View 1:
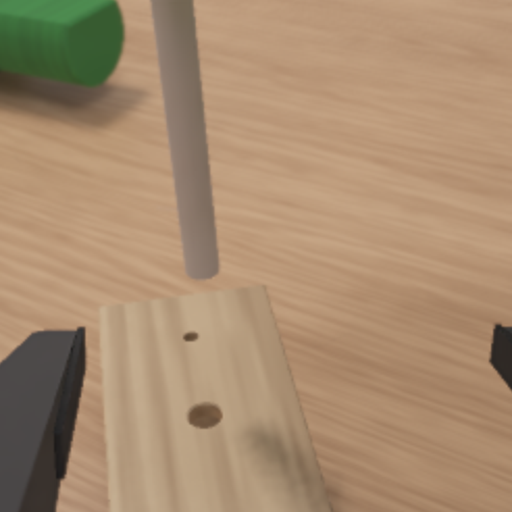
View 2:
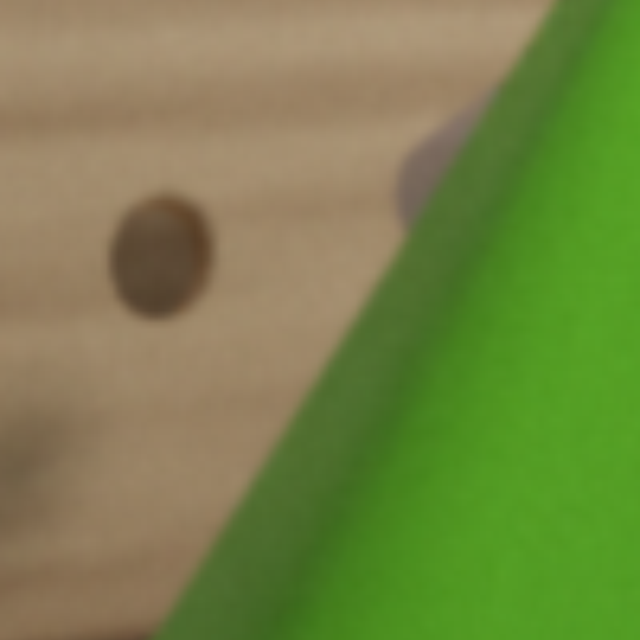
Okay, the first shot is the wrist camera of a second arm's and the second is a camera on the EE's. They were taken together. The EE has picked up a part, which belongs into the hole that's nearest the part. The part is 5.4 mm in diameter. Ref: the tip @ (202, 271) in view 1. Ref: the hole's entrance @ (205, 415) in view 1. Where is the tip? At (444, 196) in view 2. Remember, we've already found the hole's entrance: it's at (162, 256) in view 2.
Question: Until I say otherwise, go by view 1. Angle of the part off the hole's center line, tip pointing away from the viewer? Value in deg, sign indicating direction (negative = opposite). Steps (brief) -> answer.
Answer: Tip at (202, 271)
30 mm back along its center line: (182, 91)
If it were straight, that would be at (184, 87)
The difference has a component of 4.1 px toward the viewer
At about 3.1 px/mm, that's 4.1 / 3.1 = 1.3 mm
Its back end leans asin(1.3 / 30) = 2° that way, so its tip points away from the viewer
Final answer: 2
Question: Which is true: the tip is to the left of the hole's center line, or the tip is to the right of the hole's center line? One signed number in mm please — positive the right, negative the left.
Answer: 2.0
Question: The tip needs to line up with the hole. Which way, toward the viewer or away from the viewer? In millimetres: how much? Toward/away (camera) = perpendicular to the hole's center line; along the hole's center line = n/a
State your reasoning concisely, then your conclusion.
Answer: View 1: tip at (202, 271), hole at (205, 415)
View 2: tip at (444, 196), hole at (162, 256)
Let g be the gap along the axis, d the offset away from view 1's camera, and s the offset to the right in view 1
s ≈ 2.0 mm
In view 1 it looks 21.9 mm out along the axis: 0.73 g + 0.68 d - 0.01 s = 21.9
In view 2 it looks 12.5 mm out along the axis: 0.34 g + 0.82 d - 0.45 s = 12.5
Solving: g = 24.1 mm, d = 6.3 mm
Final answer: Toward, 6.3 mm
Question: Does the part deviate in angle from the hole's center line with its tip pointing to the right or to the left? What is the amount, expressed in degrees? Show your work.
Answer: Tip at (202, 271)
30 mm back along its center line: (182, 91)
If it were straight, that would be at (184, 87)
The difference has a component of 3.1 px to the left
At about 7.51 px/mm, that's 3.1 / 7.51 = 0.4 mm
Its back end leans asin(0.4 / 30) = 1° that way, so its tip points to the right
Final answer: Right, 1 deg
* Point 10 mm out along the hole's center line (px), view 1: (200, 368)
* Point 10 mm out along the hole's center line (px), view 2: (225, 215)
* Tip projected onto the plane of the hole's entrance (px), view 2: (267, 297)
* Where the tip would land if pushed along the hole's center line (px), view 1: (214, 389)
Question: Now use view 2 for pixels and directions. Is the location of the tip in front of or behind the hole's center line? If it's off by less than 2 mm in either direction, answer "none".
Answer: Behind
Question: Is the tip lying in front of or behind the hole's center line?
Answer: Behind
